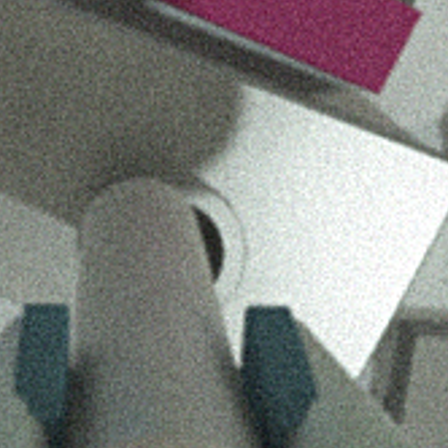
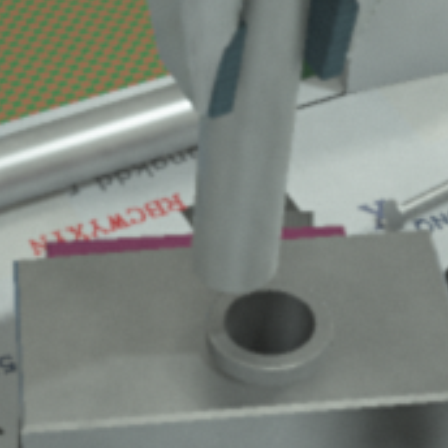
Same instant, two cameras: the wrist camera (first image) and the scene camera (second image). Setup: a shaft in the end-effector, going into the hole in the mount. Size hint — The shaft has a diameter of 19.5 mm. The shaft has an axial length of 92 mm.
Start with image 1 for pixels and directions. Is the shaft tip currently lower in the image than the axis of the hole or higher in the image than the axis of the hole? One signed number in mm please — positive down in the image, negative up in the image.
-7.7
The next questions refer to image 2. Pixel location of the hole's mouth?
(269, 322)
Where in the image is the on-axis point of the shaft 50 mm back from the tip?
(249, 97)
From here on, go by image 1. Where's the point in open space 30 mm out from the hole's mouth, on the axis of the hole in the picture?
(176, 302)
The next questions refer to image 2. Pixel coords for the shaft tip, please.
(233, 267)
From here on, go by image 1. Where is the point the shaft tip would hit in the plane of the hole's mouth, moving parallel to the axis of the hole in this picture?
(136, 214)
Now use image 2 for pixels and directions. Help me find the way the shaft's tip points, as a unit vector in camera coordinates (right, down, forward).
[-0.01, 0.61, 0.79]
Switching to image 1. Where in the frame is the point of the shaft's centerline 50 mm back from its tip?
(150, 349)
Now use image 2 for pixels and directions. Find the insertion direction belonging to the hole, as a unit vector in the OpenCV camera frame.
[0.03, 0.66, 0.75]
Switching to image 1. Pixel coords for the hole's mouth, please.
(166, 255)
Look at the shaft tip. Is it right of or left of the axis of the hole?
left
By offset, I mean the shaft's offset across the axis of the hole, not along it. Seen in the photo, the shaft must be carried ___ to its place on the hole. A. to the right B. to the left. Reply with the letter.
A
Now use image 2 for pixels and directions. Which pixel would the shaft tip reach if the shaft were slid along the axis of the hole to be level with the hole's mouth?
(232, 309)
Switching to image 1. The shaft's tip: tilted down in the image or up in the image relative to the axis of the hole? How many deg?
up, 4°
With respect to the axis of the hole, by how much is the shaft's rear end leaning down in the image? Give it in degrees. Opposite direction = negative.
+4
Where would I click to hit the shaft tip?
(138, 230)
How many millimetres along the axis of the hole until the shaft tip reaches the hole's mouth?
13.4 mm
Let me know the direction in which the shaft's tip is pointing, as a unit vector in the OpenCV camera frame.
[0.10, -0.36, 0.93]
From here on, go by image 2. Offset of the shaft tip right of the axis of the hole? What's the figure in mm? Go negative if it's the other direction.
-8.8
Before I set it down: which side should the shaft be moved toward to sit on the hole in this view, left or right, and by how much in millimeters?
Right, 8.8 millimeters
